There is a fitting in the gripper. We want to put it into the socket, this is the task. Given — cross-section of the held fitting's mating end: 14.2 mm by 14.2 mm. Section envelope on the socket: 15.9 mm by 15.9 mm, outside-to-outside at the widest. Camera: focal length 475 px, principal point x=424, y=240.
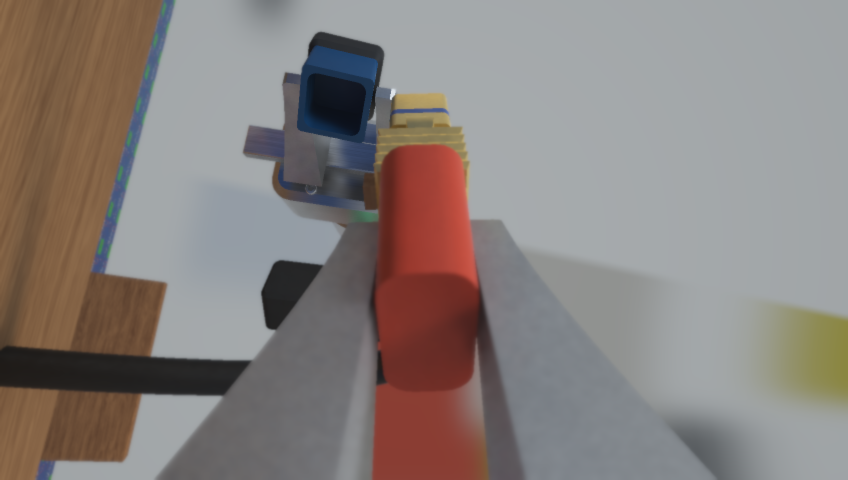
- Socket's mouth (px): x=334, y=105
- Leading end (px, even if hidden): x=419, y=118
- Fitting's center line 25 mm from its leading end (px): x=421, y=164
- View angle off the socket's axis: 24 degrees
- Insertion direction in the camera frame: [-0.02, -0.61, 0.79]
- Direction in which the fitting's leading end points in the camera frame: [-0.02, -0.61, 0.79]
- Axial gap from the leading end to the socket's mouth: 8.5 mm
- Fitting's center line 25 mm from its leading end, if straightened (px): x=420, y=164
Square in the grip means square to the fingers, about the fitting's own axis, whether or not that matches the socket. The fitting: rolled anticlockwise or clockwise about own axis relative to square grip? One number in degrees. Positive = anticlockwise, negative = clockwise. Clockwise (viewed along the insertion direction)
0
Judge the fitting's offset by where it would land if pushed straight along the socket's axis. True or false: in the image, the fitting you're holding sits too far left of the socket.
False
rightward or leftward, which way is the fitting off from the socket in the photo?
rightward
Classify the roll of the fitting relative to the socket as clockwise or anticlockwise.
Anticlockwise
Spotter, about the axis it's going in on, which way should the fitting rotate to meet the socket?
Clockwise
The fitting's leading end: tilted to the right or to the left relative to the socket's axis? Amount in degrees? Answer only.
0 degrees
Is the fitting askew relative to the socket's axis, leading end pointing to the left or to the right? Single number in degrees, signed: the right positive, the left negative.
0
